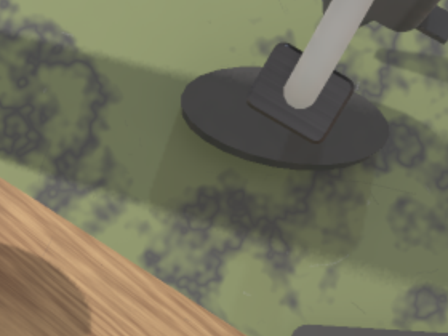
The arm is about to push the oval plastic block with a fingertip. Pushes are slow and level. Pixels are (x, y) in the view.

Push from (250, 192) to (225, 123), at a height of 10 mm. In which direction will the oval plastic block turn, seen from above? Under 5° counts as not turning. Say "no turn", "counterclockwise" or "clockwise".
clockwise
